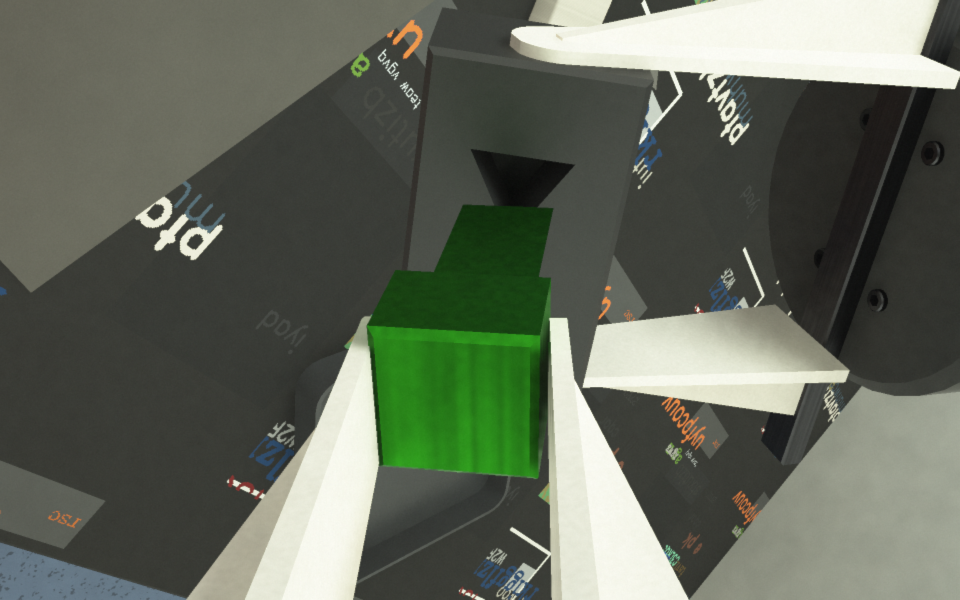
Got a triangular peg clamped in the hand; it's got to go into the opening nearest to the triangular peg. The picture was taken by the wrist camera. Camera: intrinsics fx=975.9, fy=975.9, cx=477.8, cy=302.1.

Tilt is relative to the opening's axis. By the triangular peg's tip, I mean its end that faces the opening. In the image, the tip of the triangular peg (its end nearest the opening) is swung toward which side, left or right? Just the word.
right

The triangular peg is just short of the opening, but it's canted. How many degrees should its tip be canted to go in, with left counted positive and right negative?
+6°

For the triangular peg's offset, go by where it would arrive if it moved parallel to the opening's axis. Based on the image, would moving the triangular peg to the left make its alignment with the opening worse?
Yes

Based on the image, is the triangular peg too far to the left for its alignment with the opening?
Yes

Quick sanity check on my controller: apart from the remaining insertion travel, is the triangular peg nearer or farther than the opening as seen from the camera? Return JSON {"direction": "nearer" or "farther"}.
{"direction": "farther"}

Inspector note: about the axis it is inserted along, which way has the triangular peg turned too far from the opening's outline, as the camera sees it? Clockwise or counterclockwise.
counterclockwise

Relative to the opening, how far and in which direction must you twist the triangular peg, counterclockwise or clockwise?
Twist it 9° clockwise.

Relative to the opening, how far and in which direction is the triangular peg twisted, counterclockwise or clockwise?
It's twisted 9° counterclockwise.
